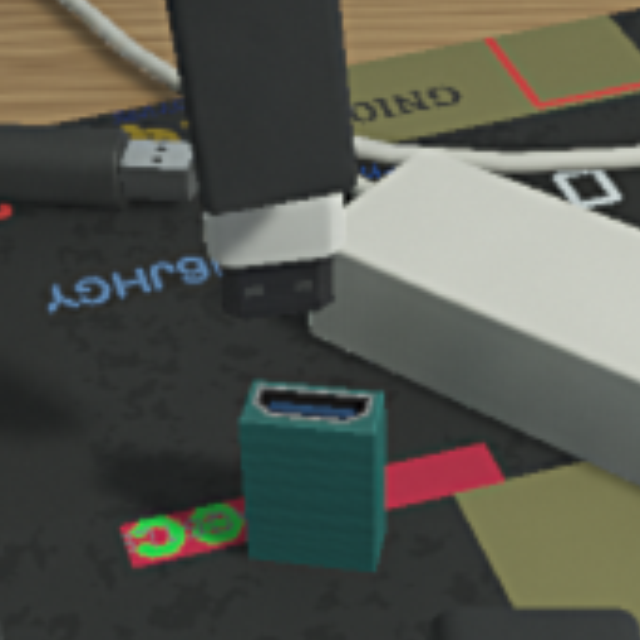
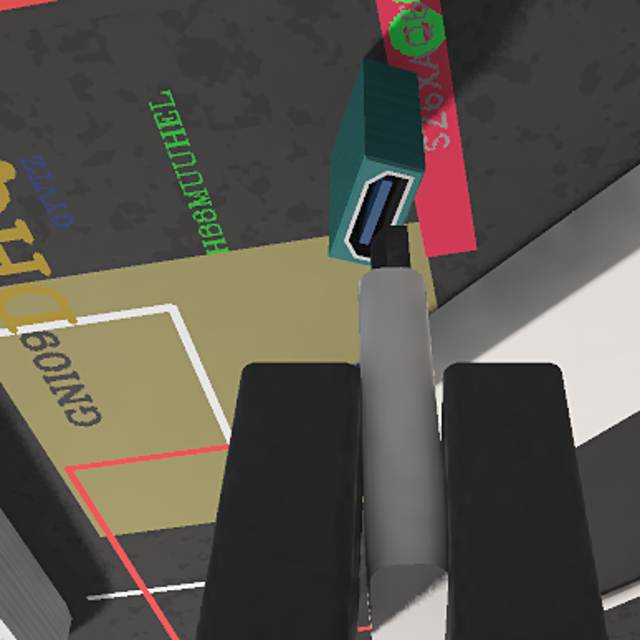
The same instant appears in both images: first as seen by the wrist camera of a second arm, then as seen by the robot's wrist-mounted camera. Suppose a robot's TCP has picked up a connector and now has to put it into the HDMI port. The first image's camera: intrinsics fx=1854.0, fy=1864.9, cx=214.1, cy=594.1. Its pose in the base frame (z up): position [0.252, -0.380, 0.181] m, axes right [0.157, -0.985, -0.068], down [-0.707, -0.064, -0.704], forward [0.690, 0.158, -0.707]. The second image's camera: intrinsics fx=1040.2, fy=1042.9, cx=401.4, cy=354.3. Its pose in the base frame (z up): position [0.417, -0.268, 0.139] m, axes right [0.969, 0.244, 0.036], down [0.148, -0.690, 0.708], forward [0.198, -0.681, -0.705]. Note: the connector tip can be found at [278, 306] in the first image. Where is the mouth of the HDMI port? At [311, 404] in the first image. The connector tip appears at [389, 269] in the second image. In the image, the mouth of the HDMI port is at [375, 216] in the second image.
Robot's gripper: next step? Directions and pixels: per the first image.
Roll the connector 18° clockwise, as seen from its tail end. Move the connector 3.7 mm to the right and 1.1 mm nearer to the camera. Then guide it straight in.

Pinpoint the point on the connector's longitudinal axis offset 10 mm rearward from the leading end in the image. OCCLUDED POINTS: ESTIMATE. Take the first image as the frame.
[274, 238]

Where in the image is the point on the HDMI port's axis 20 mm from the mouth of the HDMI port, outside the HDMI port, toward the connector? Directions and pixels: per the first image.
[306, 278]

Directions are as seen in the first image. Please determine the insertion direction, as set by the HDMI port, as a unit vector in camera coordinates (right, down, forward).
[0.07, 0.70, 0.71]

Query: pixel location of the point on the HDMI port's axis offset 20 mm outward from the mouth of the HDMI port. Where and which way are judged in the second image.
[378, 316]

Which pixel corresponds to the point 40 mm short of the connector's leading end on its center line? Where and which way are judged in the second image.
[404, 536]

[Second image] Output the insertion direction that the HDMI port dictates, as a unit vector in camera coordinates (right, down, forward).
[-0.04, -0.71, 0.71]

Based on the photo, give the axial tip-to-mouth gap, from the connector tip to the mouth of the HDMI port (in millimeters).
15.2 mm

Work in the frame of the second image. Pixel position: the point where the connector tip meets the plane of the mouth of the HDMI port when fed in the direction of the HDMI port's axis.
[385, 195]

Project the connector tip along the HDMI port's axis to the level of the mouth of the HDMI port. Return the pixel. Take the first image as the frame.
[283, 400]
